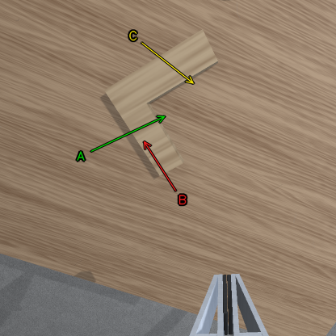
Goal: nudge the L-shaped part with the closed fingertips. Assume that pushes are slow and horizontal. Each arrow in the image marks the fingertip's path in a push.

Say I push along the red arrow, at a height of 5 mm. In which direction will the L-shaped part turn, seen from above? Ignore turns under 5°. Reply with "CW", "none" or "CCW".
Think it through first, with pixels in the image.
The push goes from (175, 190) to (144, 141).
In the image, it goes mostly up.
The center of mass is at (158, 102).
The push's line passes left of the center of mass.
Pushing up, left of the center of mass, turns it clockwise.
Answer: CW
